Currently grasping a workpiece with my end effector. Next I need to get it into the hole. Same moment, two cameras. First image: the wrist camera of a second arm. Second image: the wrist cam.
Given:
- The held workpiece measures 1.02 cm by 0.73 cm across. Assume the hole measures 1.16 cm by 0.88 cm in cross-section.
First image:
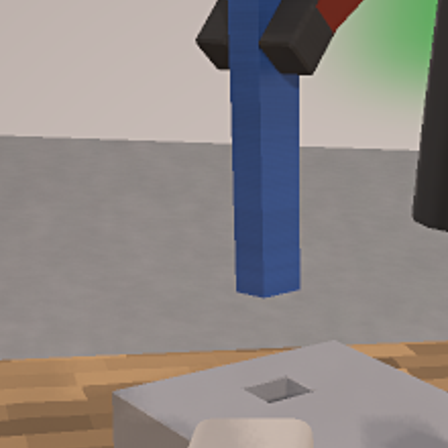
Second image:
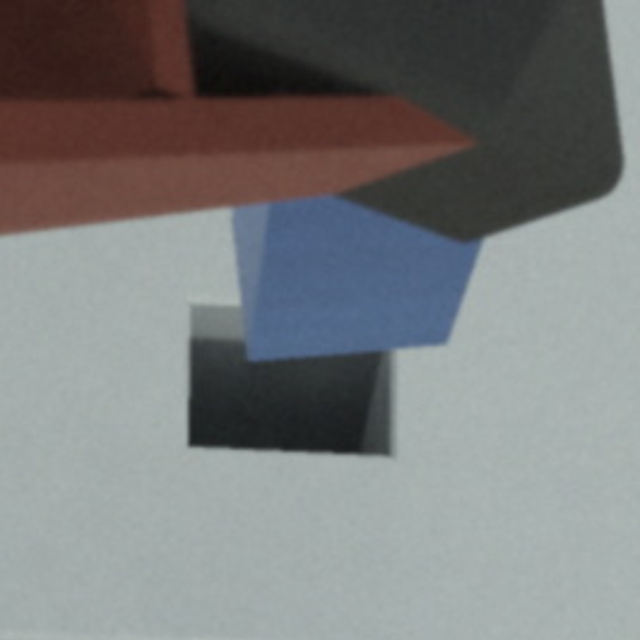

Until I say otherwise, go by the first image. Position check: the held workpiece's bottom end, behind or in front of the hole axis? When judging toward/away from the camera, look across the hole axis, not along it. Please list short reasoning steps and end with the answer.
The first image: tip at x=268, y=290, hole at x=278, y=388
The second image: tip at x=339, y=283, hole at x=290, y=377
Let g be the gap along the axis, d the offset away from the first image's camera, and s the offset to the right in the first image
s ≈ -2.9 mm
In the first image it looks 18.9 mm out along the axis: 0.92 g + 0.39 d = 18.9
In the second image it looks 5.1 mm out along the axis: 0.39 g - 0.78 d + 0.49 s = 5.1
Solving: g = 19.9 mm, d = 1.6 mm
Final answer: Behind

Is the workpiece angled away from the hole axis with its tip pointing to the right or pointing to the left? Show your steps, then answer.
Tip at x=268, y=290
50 mm back along its center line: x=263, y=9
If it were straight, that would be at x=281, y=11
The difference has a component of 18.0 px to the left
At about 5.81 px/mm, that's 18.0 / 5.81 = 3.1 mm
Its rear end leans asin(3.1 / 50) = 4° that way, so its tip points to the right
Final answer: Right

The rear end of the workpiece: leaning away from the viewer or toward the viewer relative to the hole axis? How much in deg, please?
5° away

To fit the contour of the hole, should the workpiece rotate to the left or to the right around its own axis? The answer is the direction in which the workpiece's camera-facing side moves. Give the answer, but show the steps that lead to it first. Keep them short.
Across its tip, its midline runs from x=254, y=287 to x=282, y=293
Matched to the hole, that would run from x=256, y=287 to x=280, y=294
So it's rolled about 8° to the right
Final answer: Left
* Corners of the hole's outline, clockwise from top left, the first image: x=242, y=387, x=286, y=376, x=314, y=390, x=269, y=402
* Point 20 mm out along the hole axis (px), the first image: x=283, y=293
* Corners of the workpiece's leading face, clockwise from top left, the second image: x=231, y=220, x=429, y=205, x=447, y=345, x=247, y=361
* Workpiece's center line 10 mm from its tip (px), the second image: x=354, y=215
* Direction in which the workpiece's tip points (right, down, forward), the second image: [-0.14, 0.11, 0.98]
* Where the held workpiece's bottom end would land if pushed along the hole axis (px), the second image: x=312, y=429
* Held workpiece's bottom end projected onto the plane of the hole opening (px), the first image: x=264, y=385
